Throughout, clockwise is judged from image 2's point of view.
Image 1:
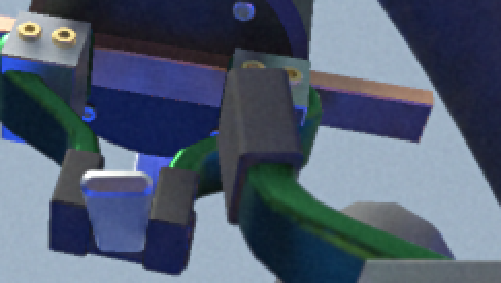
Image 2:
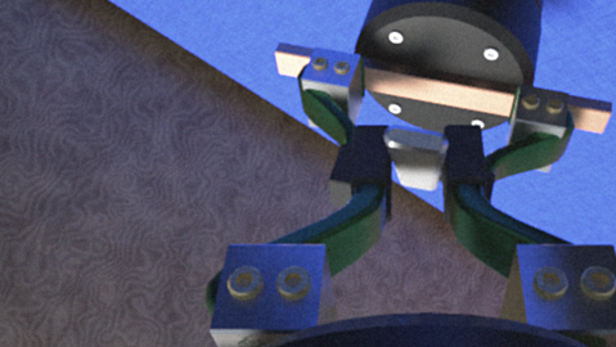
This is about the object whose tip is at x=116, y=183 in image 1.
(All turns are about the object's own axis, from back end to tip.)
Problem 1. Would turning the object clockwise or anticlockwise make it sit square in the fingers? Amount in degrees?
11° anticlockwise
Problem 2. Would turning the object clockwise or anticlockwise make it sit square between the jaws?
Anticlockwise
